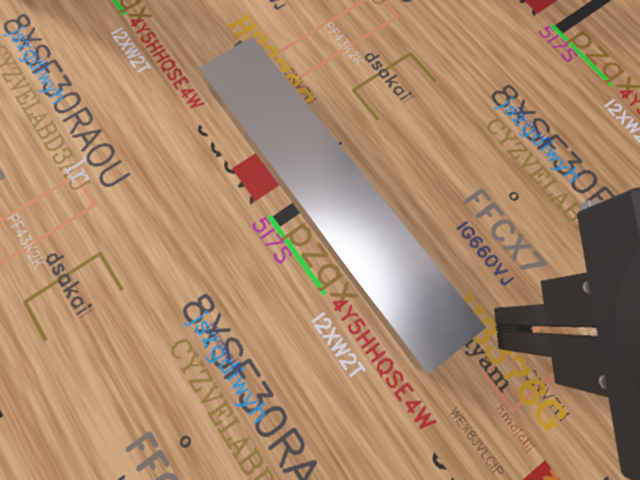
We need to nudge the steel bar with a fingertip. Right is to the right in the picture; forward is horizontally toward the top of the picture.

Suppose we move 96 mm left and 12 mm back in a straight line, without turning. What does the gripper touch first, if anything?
The steel bar
